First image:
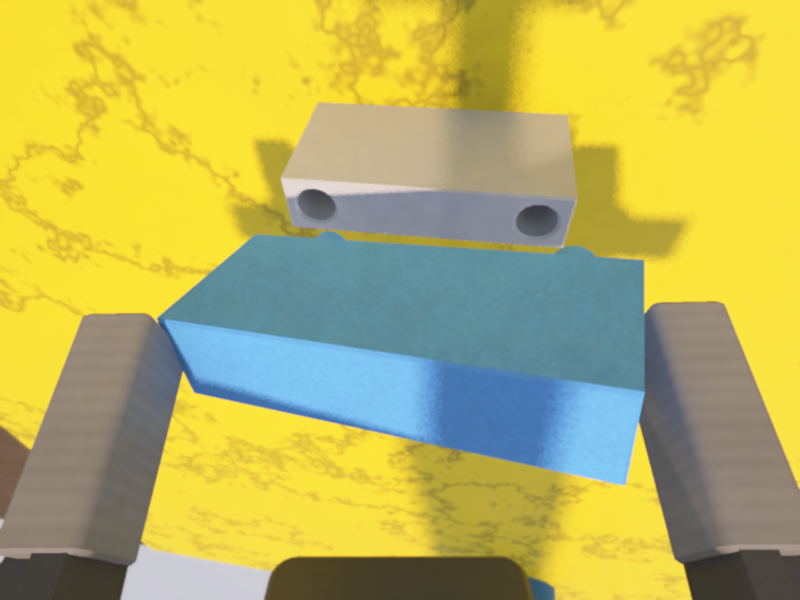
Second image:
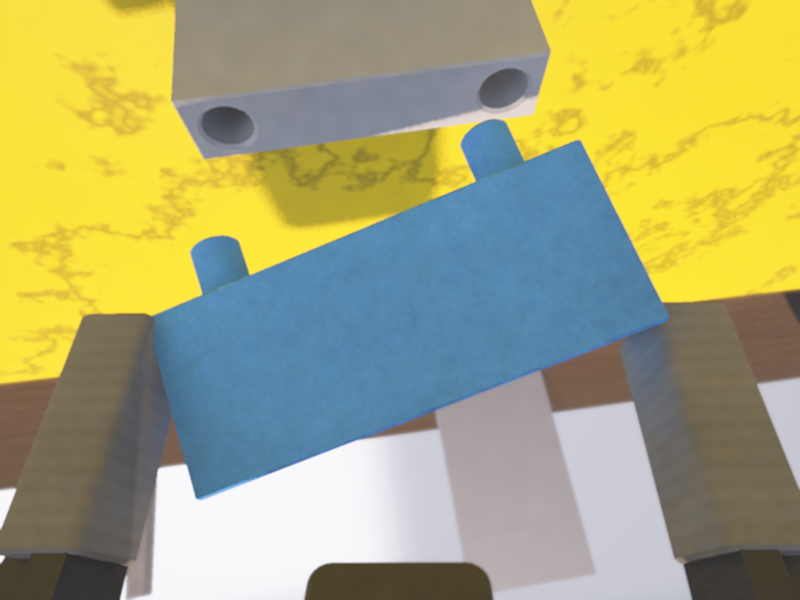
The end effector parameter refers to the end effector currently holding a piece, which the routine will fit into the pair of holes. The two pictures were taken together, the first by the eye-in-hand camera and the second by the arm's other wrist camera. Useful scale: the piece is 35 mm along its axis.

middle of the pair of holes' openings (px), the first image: (423,214)
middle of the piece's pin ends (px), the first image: (443,254)
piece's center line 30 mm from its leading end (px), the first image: (378,370)
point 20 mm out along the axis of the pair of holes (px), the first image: (409,290)
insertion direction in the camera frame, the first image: [0.15, -0.76, 0.63]
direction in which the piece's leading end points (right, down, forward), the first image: [0.35, -0.58, 0.73]
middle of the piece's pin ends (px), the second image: (345,189)
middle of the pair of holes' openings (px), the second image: (367,110)
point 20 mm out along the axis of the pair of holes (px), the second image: (385,216)
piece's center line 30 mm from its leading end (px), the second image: (418,380)
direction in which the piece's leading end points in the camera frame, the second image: [-0.35, -0.91, 0.20]
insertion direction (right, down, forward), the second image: [-0.15, -0.90, 0.41]
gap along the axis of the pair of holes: 12.8 mm
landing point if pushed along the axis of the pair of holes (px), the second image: (337,124)
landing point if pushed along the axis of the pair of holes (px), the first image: (450,207)
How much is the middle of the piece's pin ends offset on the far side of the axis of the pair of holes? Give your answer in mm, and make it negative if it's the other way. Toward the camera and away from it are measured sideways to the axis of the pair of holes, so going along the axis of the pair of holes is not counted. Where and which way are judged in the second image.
2.2
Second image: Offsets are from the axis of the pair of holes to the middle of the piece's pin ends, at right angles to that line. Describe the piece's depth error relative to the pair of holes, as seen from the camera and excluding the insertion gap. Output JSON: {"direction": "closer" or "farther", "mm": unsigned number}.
{"direction": "farther", "mm": 2.2}
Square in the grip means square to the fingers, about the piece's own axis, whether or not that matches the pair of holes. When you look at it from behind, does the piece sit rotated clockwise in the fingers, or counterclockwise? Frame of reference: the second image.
counterclockwise
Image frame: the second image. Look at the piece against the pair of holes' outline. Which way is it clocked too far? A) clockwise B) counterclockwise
B
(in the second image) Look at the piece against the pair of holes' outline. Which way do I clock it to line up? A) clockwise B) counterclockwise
A
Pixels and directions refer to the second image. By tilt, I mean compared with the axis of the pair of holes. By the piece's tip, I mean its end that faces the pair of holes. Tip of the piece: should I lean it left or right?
Right.
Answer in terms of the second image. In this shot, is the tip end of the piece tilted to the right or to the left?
It's tilted to the left.
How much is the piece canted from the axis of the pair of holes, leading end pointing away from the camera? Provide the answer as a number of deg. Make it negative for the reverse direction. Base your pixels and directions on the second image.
-12
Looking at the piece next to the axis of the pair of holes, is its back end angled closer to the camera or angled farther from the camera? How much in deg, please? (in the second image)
farther, 12°
